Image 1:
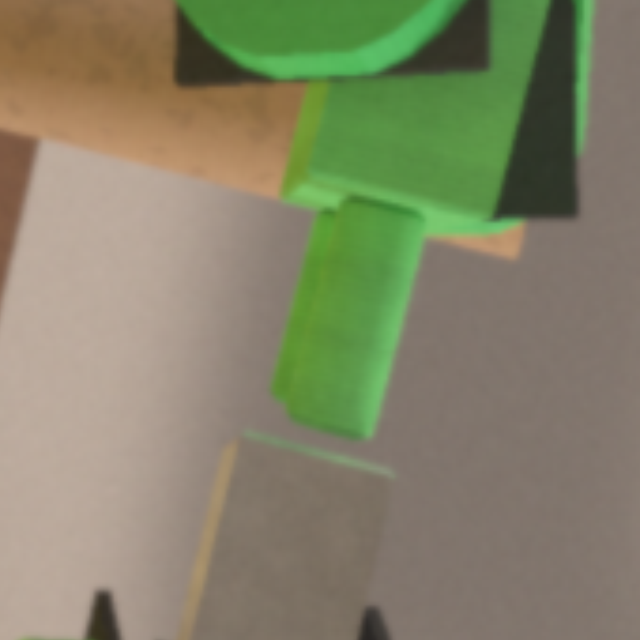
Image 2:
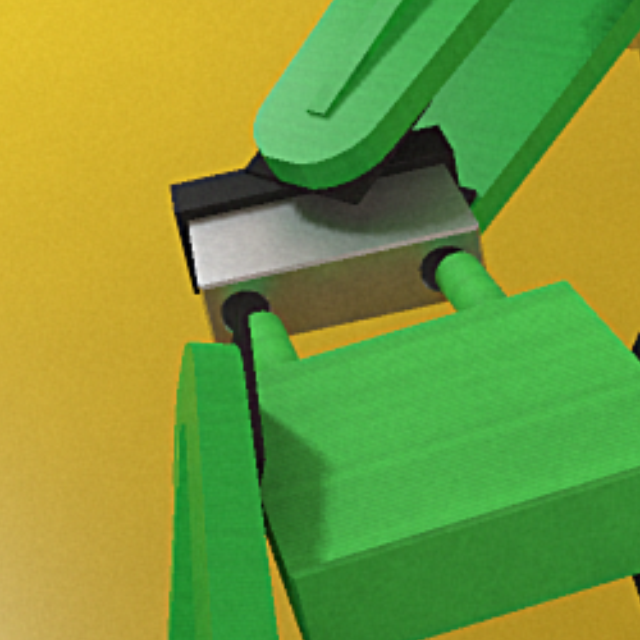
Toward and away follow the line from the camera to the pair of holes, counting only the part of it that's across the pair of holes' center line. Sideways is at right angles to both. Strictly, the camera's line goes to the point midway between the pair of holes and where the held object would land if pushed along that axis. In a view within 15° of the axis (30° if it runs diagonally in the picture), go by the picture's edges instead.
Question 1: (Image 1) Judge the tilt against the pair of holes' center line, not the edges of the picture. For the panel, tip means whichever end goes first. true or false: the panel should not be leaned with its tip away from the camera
true

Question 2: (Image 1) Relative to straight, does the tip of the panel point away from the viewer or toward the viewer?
away

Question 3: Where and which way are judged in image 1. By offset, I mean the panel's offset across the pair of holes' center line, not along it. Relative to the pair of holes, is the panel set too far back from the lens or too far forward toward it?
Too far forward toward the lens, 1.0 mm.

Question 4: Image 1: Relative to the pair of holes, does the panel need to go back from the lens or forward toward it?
Back from the lens, 1.0 mm.

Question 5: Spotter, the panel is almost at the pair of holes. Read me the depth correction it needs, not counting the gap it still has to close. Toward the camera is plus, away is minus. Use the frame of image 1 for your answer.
-1.0 mm
